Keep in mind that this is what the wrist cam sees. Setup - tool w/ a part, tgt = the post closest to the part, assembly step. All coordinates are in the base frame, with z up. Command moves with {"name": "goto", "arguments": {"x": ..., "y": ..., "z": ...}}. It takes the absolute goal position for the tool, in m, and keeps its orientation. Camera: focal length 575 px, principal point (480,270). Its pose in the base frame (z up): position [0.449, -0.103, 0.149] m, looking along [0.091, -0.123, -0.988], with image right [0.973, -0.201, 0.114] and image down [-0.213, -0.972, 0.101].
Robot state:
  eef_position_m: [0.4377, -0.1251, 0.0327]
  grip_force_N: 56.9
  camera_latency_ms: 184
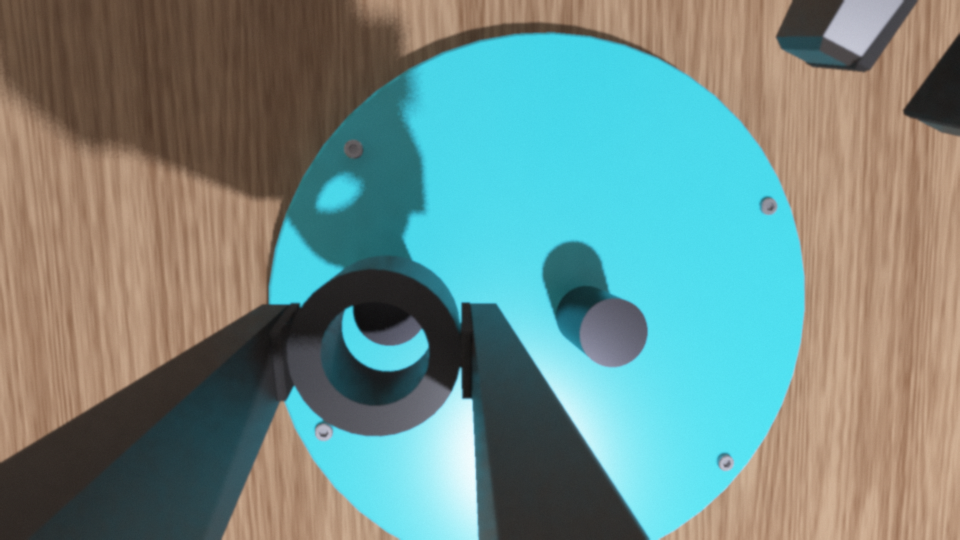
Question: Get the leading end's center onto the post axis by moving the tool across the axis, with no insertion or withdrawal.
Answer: {"name": "goto", "arguments": {"x": 0.4375, "y": -0.1247, "z": 0.0327}}
